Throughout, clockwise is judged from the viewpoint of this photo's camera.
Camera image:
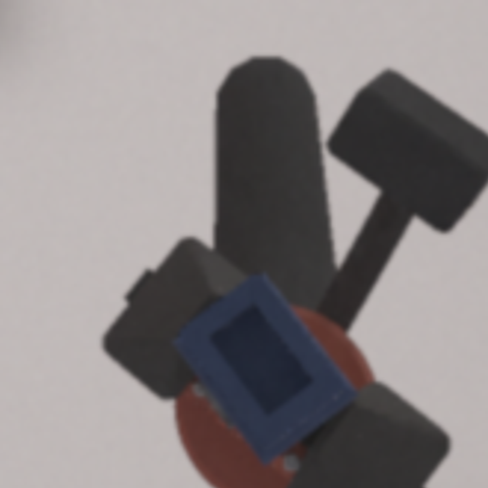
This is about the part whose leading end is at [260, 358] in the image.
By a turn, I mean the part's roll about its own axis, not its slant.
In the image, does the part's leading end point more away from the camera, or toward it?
toward
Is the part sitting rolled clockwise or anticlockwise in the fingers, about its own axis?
clockwise
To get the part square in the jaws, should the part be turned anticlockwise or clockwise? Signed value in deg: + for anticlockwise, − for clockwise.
14
